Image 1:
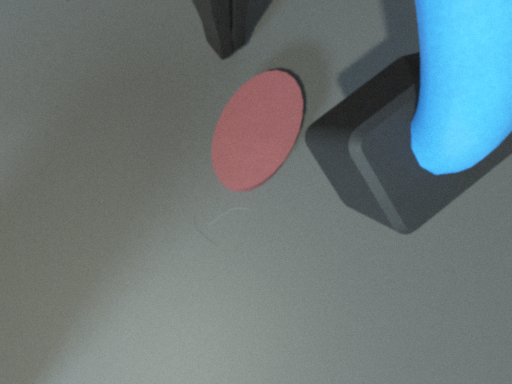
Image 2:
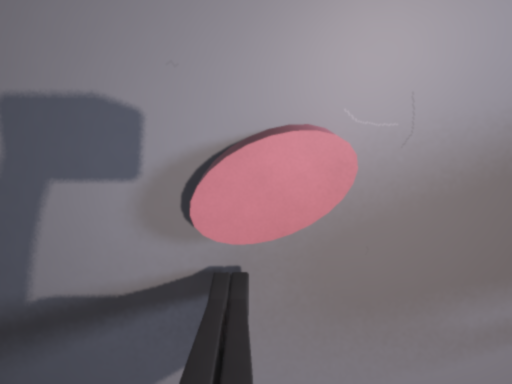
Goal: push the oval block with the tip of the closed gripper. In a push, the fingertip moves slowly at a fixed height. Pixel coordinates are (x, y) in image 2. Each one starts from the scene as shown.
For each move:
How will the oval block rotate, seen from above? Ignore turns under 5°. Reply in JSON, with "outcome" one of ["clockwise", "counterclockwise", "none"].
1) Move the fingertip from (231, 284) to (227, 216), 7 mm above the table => {"outcome": "clockwise"}
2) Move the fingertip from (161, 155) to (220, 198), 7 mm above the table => {"outcome": "counterclockwise"}
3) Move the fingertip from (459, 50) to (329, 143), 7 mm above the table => {"outcome": "none"}
